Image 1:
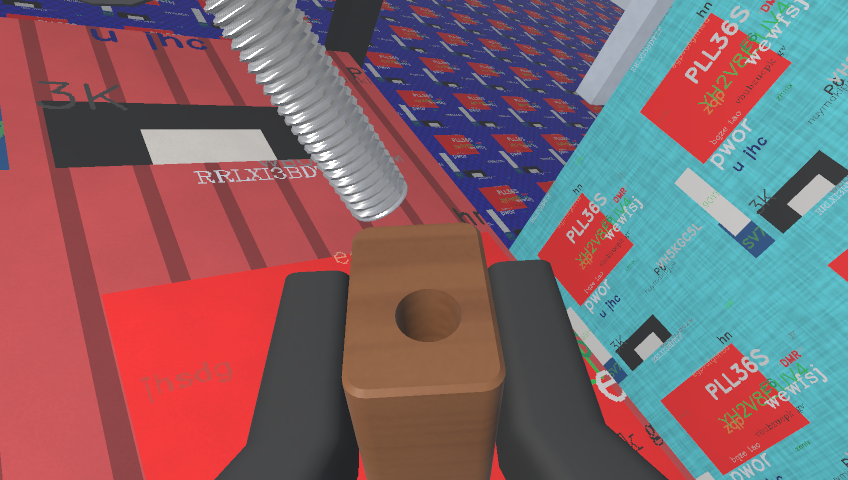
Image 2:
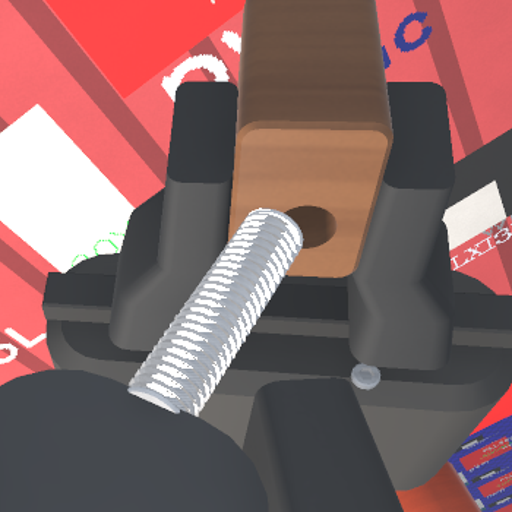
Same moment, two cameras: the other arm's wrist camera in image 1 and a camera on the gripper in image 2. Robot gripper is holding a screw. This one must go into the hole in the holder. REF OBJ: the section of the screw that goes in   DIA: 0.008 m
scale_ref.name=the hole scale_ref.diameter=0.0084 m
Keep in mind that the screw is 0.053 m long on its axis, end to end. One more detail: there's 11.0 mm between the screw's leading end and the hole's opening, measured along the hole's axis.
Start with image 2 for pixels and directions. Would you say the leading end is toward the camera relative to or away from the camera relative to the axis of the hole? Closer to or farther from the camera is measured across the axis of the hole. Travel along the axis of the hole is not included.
Toward

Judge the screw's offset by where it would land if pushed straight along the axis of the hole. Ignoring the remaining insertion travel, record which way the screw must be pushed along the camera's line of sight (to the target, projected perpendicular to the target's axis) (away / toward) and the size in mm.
Away, 10.2 mm

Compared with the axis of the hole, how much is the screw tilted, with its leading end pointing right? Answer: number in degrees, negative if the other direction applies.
22.8

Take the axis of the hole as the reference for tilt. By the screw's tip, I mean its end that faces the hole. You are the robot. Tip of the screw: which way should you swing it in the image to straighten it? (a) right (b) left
b

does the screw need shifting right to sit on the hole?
yes

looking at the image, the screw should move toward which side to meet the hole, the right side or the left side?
the right side
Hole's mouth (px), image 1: [428, 314]
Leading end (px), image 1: [380, 200]
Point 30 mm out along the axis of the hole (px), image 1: [420, 99]
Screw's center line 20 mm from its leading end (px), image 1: [287, 60]
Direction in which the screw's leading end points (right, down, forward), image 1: [0.42, 0.67, 0.62]
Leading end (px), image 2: [273, 232]
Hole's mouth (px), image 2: [305, 227]
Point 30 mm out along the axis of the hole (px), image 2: [309, 408]
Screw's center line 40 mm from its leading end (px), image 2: [106, 484]
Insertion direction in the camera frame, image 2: [0.16, -0.79, 0.58]
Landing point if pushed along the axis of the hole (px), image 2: [274, 173]
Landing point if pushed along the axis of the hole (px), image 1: [387, 260]
